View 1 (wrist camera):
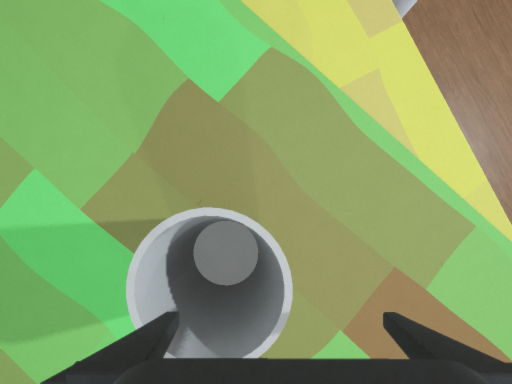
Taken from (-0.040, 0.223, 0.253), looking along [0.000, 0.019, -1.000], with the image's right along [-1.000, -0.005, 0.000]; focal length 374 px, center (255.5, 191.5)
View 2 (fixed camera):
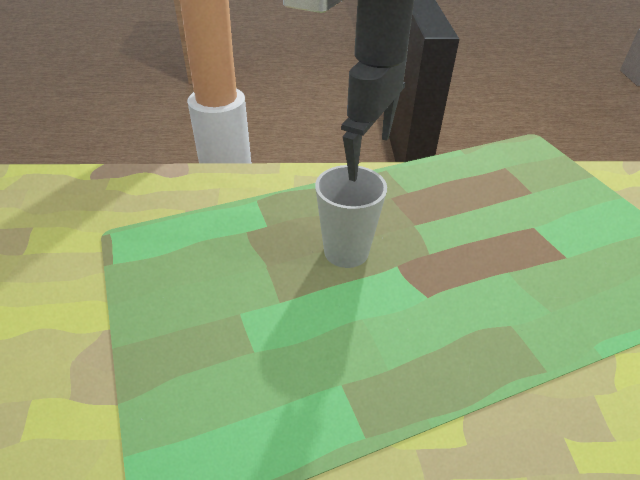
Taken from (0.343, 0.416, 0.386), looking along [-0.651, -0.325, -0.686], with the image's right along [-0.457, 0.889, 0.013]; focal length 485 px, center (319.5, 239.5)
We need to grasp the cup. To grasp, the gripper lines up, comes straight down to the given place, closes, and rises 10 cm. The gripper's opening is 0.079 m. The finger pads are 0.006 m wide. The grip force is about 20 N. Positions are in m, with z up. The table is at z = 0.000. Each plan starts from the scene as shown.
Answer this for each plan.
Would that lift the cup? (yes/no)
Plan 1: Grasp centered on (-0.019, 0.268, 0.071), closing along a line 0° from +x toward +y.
yes
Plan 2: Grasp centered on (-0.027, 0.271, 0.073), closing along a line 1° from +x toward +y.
no
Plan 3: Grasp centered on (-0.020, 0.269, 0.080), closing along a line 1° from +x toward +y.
yes
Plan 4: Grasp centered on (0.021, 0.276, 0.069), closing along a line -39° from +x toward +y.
no
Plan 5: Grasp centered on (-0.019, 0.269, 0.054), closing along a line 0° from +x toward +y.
yes
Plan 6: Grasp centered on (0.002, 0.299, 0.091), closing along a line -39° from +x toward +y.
no
